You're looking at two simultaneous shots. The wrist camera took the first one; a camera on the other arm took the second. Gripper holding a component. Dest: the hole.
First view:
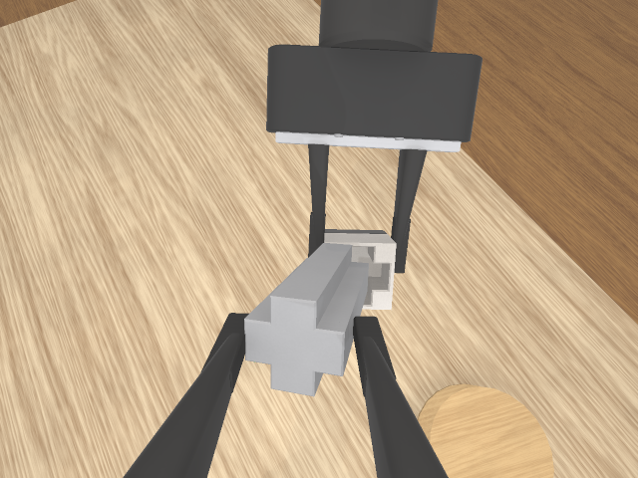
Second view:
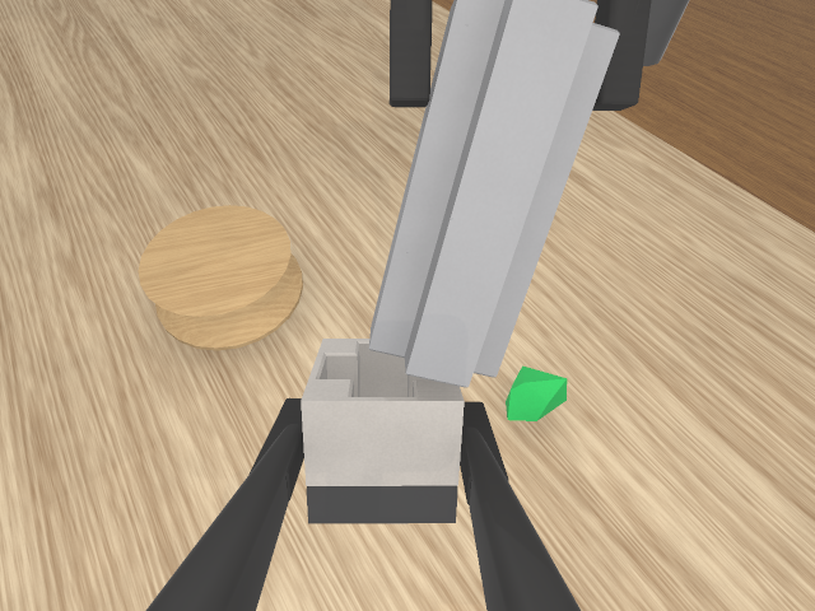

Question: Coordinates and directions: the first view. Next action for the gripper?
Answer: Swing the component's tail end 13° to the right and 4° further from the camera, pivoting on its tip. Shift the component 12 mm to the right and 7 mm further from the camera. Then push it straight in.
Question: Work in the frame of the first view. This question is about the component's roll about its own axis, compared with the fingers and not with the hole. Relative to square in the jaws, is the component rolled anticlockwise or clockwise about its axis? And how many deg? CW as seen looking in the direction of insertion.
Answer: 0°
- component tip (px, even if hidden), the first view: (336, 273)
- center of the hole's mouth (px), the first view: (358, 276)
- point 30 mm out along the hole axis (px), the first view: (365, 295)
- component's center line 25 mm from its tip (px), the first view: (328, 288)
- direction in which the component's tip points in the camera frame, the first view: [0.25, -0.21, 0.95]
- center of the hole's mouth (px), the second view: (383, 365)
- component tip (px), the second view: (430, 352)
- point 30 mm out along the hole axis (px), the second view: (384, 267)
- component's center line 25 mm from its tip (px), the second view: (454, 270)
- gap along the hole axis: 6 mm
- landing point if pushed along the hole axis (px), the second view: (429, 370)
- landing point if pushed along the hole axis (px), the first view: (336, 270)
